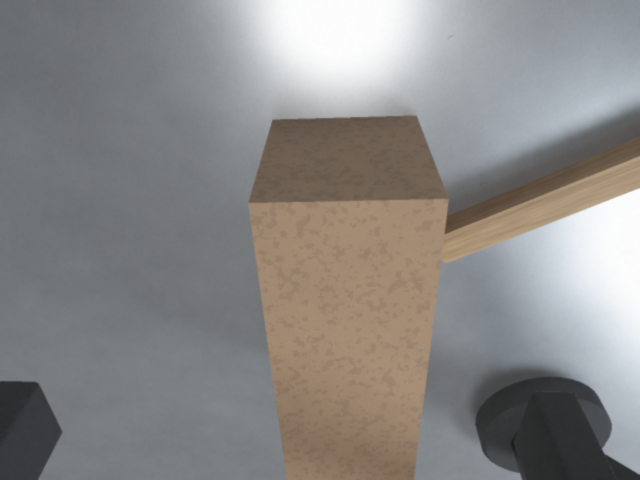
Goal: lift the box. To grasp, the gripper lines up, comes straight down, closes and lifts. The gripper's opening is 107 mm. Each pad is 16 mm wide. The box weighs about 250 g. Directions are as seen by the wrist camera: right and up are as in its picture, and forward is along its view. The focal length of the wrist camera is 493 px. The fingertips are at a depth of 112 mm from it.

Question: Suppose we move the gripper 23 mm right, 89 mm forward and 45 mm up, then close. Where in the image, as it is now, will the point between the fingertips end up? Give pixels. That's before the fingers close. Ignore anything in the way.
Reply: (355, 226)

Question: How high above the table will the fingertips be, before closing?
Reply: 62 mm

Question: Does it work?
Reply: Yes.

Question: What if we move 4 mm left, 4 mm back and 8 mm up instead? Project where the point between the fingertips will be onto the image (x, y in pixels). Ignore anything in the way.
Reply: (266, 381)

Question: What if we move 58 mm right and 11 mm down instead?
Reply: (540, 461)

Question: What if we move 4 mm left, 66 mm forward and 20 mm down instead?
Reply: (285, 404)

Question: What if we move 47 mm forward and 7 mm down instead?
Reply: (295, 381)

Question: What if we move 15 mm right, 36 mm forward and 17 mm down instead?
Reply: (342, 429)
